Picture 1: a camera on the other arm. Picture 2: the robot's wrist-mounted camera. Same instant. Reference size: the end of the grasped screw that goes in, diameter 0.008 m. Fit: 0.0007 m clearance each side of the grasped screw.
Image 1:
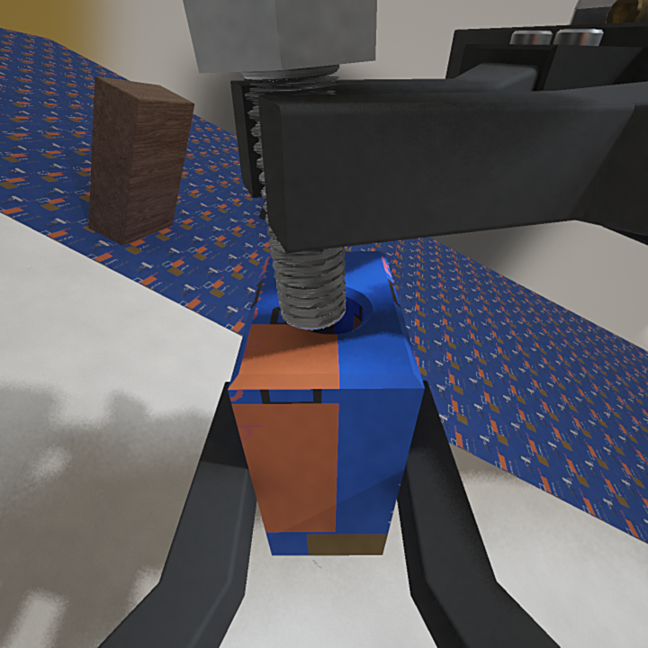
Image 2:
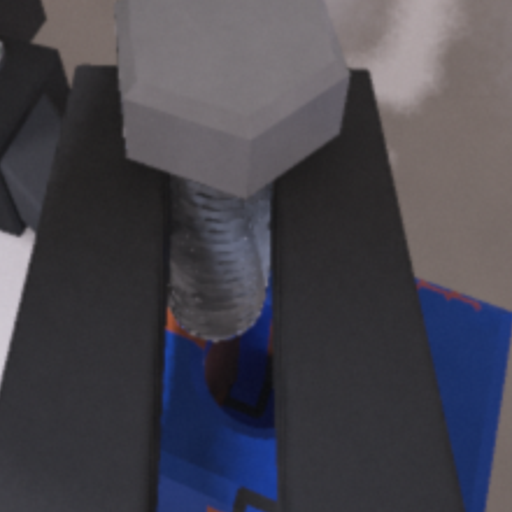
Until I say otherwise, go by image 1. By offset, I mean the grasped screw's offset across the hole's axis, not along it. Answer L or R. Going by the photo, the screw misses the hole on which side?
L
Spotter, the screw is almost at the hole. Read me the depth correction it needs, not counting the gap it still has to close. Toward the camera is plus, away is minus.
-5 mm
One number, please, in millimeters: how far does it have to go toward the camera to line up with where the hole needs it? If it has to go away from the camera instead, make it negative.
-5 mm
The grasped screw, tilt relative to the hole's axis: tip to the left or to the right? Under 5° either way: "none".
none
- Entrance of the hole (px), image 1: (330, 307)
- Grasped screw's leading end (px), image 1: (313, 310)
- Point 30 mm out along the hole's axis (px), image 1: (331, 16)
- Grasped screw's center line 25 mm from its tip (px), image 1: (288, 47)
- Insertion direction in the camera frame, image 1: [0.01, 0.78, 0.62]
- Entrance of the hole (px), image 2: (263, 357)
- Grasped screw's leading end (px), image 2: (215, 292)
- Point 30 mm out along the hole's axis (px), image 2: (289, 136)
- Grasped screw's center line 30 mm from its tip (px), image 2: (227, 27)
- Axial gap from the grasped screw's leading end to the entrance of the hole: 0.003 m
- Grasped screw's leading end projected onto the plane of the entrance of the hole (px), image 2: (214, 310)
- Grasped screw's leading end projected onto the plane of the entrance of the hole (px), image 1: (314, 330)
